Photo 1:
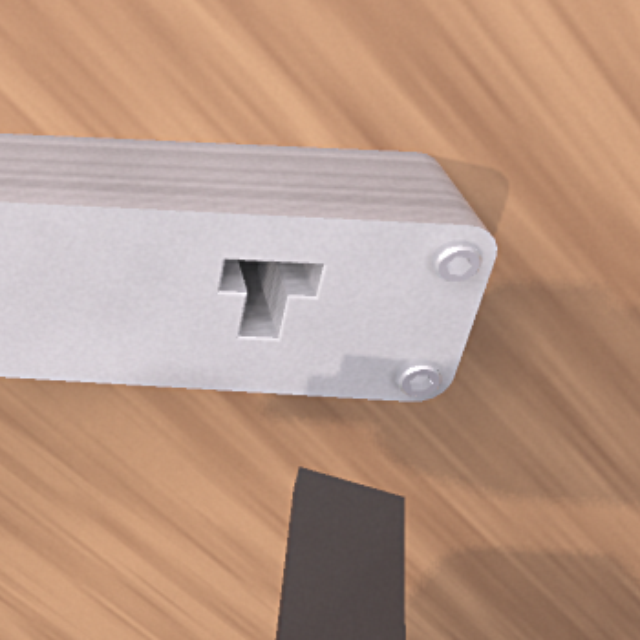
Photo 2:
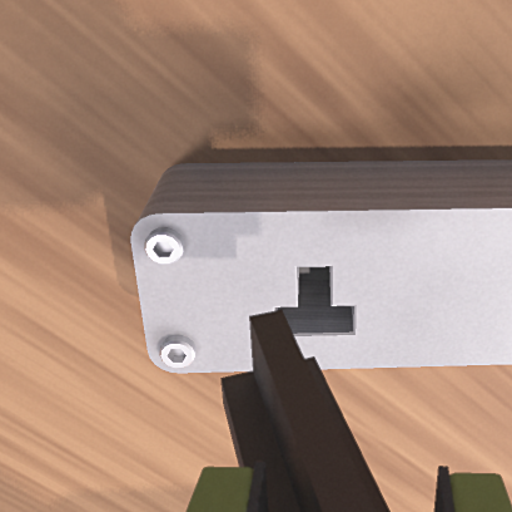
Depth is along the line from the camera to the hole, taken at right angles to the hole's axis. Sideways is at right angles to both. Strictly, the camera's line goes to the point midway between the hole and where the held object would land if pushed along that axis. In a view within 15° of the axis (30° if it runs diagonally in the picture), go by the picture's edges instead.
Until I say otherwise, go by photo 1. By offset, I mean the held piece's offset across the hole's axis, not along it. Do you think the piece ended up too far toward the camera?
No

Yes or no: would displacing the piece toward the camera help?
Yes

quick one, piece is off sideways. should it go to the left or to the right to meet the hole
to the left

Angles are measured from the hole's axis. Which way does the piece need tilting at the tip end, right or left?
Left

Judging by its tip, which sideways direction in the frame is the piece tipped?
Right

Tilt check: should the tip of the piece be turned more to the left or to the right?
left
